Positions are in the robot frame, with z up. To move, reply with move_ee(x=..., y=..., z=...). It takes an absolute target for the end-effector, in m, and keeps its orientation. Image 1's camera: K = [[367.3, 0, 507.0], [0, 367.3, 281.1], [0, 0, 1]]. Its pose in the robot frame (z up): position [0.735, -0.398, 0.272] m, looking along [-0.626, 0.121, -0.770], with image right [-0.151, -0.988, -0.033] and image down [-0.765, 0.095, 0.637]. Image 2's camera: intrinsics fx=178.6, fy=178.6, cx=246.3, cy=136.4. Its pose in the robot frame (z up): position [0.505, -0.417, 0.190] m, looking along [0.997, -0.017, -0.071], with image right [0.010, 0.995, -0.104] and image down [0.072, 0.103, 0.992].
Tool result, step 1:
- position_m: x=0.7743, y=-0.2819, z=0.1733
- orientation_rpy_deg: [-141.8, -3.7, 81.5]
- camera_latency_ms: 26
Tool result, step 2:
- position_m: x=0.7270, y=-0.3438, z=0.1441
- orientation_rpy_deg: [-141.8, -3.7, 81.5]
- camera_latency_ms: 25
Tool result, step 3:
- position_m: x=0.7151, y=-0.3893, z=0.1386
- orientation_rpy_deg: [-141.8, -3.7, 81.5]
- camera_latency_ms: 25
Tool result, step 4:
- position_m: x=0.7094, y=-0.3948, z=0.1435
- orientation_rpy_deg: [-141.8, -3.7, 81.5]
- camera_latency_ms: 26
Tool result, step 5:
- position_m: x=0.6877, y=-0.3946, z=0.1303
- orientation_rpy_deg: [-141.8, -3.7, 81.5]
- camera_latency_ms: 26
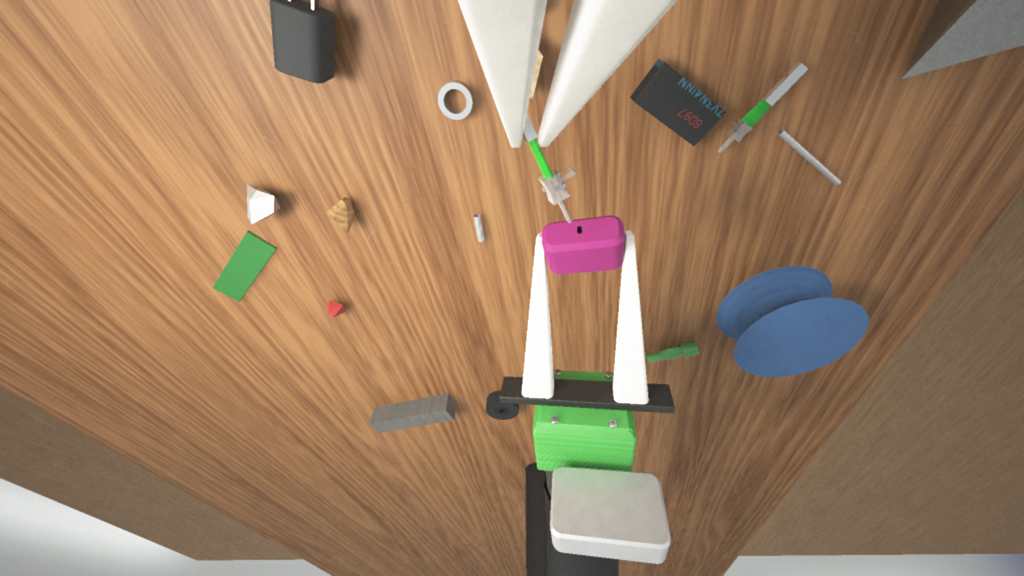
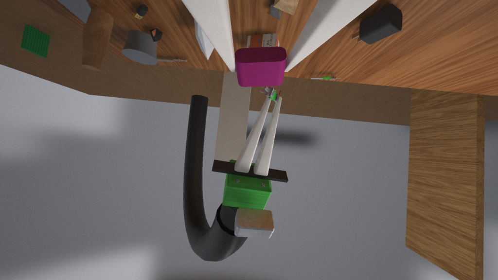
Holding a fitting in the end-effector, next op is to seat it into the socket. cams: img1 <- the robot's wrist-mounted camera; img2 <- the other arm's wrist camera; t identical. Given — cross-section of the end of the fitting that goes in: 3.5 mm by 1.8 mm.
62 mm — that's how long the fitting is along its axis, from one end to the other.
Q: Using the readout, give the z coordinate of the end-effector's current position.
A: 0.1303
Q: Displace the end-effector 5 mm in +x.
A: move_ee(x=0.6927, y=-0.3946, z=0.1303)
